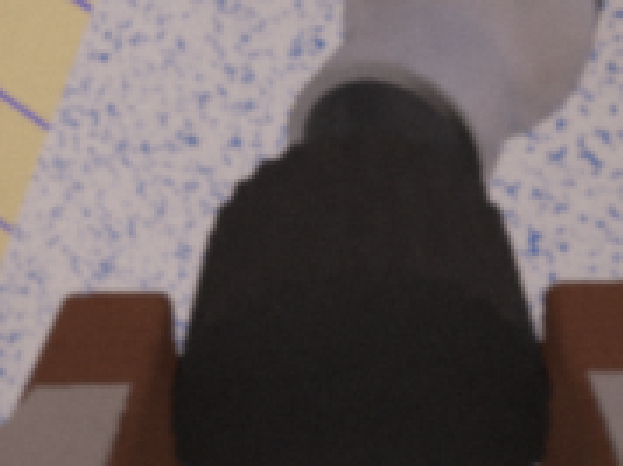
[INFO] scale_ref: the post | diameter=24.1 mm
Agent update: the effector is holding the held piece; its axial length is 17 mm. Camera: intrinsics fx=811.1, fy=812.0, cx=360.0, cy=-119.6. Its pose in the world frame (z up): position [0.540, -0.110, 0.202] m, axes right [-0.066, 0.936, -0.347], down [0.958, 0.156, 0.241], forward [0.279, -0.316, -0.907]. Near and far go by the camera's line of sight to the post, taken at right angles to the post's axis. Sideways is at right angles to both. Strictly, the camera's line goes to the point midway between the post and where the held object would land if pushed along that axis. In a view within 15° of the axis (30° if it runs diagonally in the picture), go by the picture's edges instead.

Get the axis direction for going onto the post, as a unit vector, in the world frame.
[0.00, 0.00, -1.00]

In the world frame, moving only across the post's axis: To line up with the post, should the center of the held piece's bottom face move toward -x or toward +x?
-x

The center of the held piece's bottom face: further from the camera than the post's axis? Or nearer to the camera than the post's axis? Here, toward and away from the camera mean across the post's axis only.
Further

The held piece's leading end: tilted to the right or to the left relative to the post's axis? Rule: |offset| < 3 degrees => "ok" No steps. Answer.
Left

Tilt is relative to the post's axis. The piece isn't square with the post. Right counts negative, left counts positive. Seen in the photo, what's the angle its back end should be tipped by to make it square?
20°
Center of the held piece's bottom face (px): [359, 264]
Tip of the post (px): [381, 159]
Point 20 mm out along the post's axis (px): [310, 282]
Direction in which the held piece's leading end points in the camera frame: [-0.02, -0.28, 0.96]
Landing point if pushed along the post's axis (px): [397, 190]
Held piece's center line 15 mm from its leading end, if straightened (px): [295, 387]
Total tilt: 21 degrees
